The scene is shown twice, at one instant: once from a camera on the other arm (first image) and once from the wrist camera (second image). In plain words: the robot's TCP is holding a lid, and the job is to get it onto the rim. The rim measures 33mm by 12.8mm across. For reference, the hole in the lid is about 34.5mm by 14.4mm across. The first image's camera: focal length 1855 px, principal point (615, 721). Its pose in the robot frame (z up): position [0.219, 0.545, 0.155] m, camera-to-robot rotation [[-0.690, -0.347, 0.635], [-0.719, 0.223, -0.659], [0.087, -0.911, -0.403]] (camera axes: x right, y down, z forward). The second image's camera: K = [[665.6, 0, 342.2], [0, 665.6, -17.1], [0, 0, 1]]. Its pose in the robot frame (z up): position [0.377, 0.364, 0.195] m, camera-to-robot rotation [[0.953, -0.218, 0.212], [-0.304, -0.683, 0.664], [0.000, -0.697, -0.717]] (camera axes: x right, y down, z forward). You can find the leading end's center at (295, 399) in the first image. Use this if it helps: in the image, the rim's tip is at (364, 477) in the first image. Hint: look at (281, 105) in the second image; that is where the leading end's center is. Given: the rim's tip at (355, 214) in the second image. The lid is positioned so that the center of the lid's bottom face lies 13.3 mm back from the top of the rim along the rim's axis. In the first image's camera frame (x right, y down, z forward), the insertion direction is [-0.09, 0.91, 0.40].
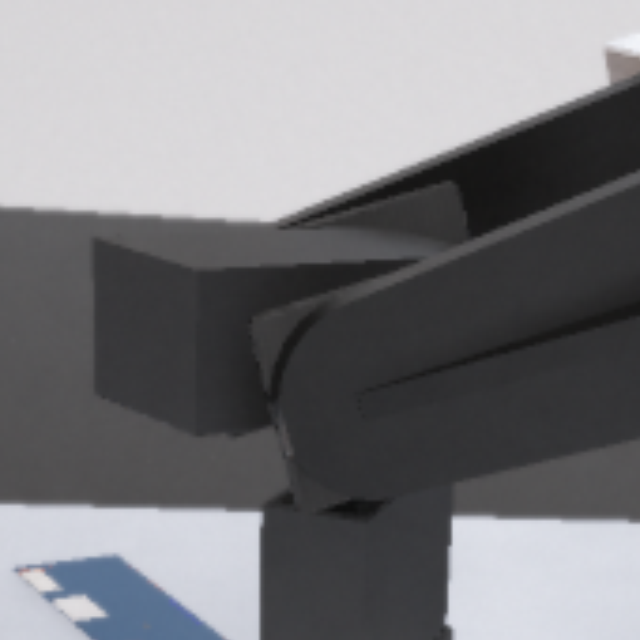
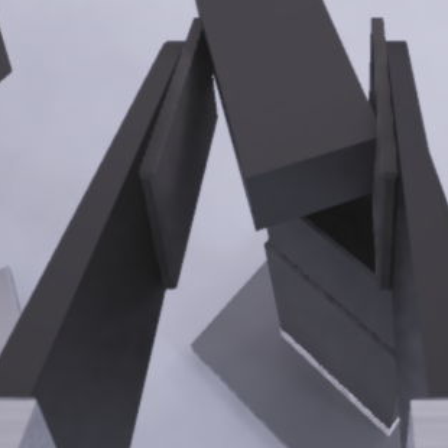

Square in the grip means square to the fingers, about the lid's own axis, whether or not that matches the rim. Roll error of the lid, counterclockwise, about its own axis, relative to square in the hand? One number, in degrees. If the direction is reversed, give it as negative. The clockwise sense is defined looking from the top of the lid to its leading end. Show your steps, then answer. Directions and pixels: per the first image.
Across its leading end, its midline runs from (143, 416) to (429, 383)
Square in the fingers, that would run from (118, 401) to (459, 396)
So it's rolled about 20° counterclockwise
Final answer: 20
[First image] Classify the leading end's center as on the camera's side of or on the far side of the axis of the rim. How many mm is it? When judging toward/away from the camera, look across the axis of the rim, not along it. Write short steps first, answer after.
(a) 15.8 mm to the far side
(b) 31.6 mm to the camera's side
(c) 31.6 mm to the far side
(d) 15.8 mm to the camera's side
The first image: leading end at (295, 399), rim at (364, 477)
The second image: leading end at (281, 105), rim at (355, 214)
Let g be the gap along the axis, d the offset away from the first image's camera, and s the offset to the right in the first image
s ≈ -8.1 mm
In the first image it looks 8.2 mm out along the axis: 0.96 g + 0.29 d + 0.01 s = 8.2
In the second image it looks -12.9 mm across the axis (right is positive): 0.96 d - 0.28 s = -12.9
Solving: g = 13.4 mm, d = -15.8 mm
Final answer: d
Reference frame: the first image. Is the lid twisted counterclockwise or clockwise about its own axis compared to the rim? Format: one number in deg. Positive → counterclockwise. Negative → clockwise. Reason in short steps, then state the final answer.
Across its leading end, its midline runs from (143, 416) to (429, 383)
Matched to the rim, that would run from (222, 436) to (358, 367)
So it's rolled about 31° clockwise
Final answer: -31
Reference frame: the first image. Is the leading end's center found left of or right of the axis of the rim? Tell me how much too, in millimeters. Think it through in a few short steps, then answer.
Leading end at (295, 399), rim at (364, 477)
Gap along the axis ≈ 13.3 mm
Pushed straight on, it lands at (293, 514)
Its miss has a component of 69.3 px left
Scale that way ≈ 8.59 px/mm
Offset = 69.3 / 8.59 = 8.1 mm
Final answer: left, 8.1 mm
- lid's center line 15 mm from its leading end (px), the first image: (300, 261)
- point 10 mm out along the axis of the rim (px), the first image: (367, 396)
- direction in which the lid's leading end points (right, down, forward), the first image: [-0.10, 0.92, 0.38]
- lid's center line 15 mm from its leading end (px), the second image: (276, 50)
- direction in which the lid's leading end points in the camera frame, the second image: [-0.02, 0.68, 0.73]
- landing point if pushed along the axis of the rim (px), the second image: (286, 147)
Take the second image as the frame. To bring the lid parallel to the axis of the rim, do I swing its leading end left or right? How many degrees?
right, 1 degree
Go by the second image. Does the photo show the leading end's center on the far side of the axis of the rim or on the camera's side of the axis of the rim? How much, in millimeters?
far side, 13.5 mm
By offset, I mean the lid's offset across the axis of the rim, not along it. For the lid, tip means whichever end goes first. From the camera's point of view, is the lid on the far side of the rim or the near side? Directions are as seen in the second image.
The far side
